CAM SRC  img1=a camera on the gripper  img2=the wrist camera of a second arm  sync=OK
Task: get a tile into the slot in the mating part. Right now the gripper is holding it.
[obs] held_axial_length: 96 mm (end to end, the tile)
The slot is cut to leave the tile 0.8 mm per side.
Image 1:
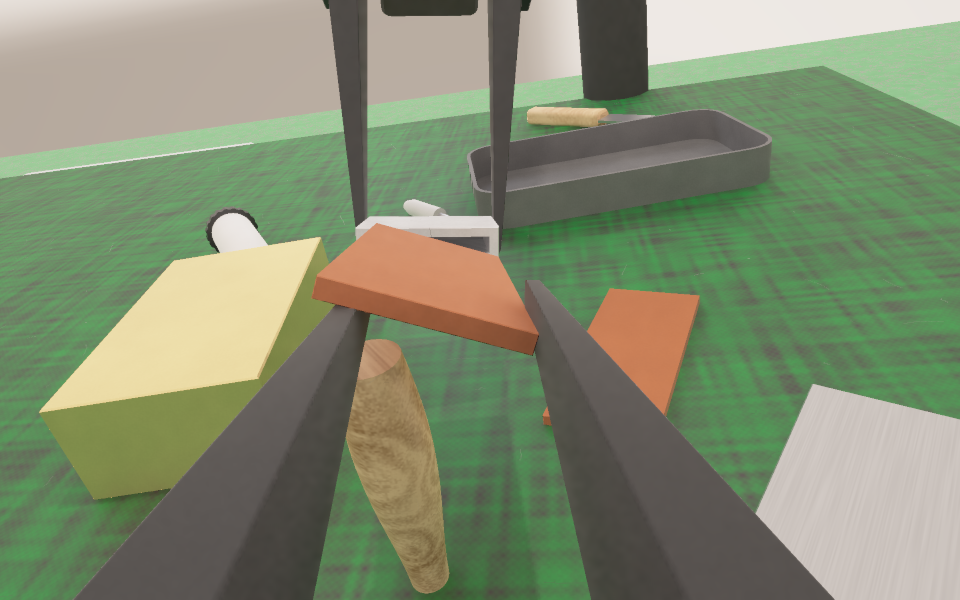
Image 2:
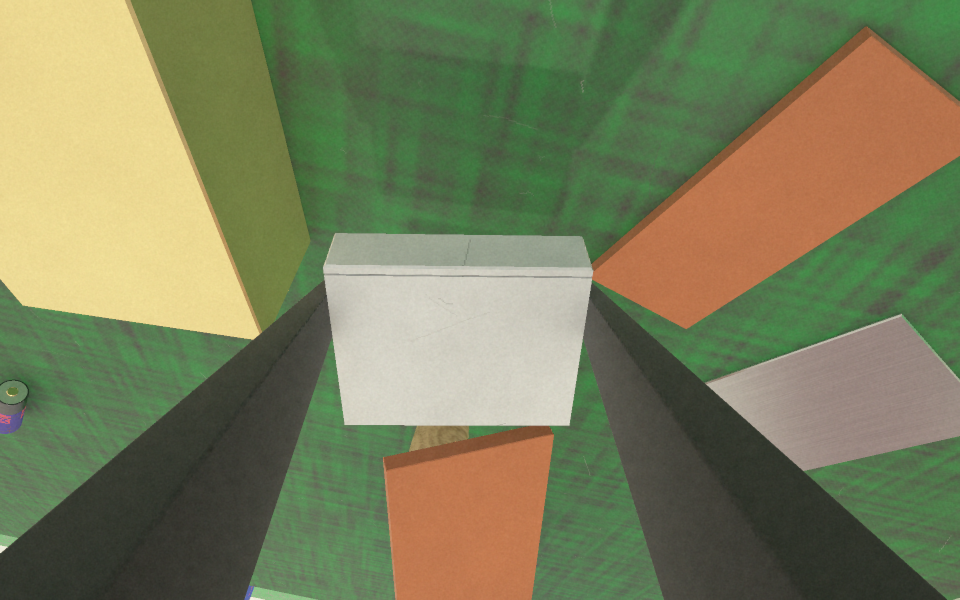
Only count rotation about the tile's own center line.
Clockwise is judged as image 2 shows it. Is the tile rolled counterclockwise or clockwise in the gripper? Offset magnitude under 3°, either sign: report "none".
counterclockwise
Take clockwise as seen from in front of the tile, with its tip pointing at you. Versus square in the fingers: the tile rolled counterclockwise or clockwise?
counterclockwise
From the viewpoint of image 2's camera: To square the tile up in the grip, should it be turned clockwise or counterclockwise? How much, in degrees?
16.1° clockwise
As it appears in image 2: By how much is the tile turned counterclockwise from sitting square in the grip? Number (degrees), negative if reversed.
16.1
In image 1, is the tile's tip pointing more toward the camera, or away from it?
away
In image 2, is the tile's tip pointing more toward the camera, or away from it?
toward
